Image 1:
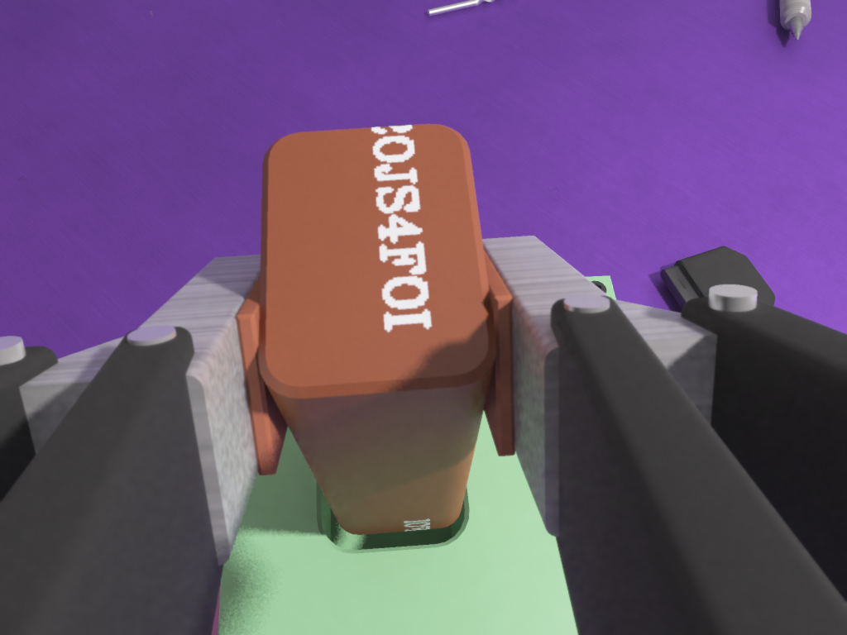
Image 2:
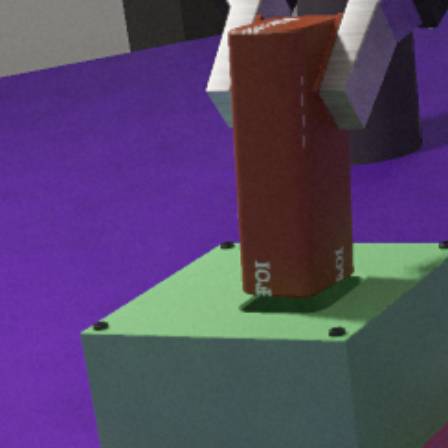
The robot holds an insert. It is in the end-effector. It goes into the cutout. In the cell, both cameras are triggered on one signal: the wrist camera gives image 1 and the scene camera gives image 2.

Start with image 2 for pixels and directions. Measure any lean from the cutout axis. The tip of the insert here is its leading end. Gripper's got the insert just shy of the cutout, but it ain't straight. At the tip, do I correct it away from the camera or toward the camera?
Away

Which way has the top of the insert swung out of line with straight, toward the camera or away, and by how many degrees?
Away from the camera, 3°

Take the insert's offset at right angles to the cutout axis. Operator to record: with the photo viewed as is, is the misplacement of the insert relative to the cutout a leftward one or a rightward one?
Leftward

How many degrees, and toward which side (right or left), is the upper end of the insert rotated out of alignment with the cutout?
4° to the right

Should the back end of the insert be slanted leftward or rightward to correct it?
It should be slanted leftward.
